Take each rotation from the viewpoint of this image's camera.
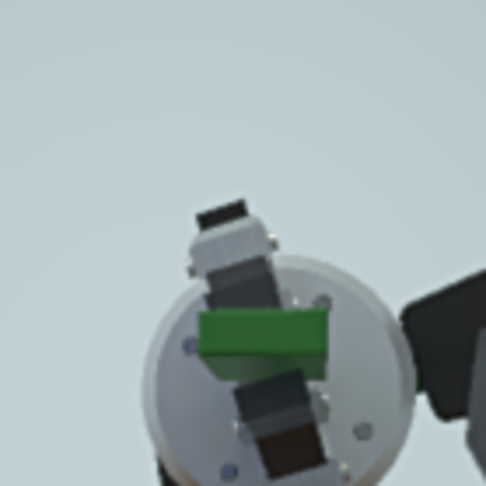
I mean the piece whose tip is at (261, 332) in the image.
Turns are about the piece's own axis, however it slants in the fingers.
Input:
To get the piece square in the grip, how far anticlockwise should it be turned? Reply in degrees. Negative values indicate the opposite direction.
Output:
+17
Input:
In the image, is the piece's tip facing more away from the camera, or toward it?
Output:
toward
